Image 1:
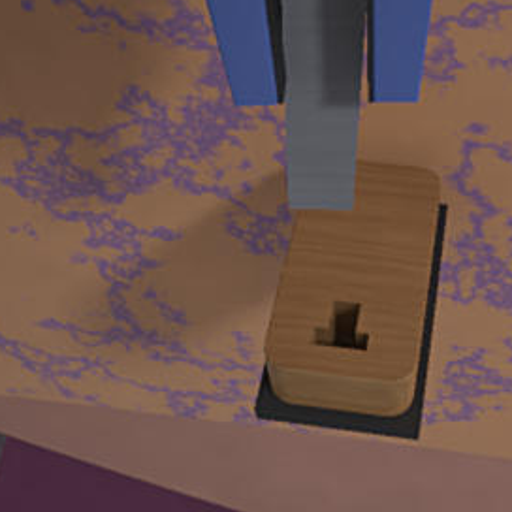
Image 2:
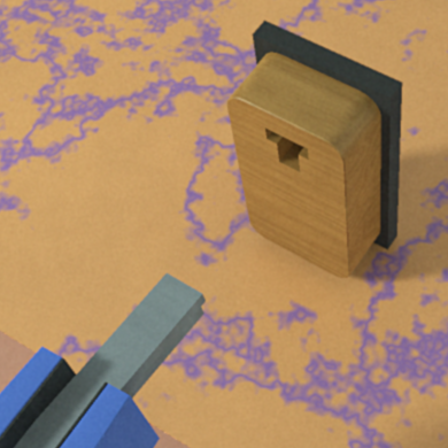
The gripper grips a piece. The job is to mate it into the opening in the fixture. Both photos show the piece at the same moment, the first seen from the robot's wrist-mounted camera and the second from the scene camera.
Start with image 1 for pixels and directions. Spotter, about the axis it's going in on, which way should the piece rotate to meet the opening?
Clockwise
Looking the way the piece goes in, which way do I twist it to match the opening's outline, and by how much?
Clockwise, 8°
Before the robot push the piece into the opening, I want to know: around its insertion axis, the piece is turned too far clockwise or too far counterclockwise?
Too far counterclockwise
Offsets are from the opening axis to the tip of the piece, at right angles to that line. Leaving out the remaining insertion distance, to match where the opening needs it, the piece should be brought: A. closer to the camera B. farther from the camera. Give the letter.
A
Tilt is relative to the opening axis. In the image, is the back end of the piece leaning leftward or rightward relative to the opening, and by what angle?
Rightward, 3°
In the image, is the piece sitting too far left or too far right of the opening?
Left
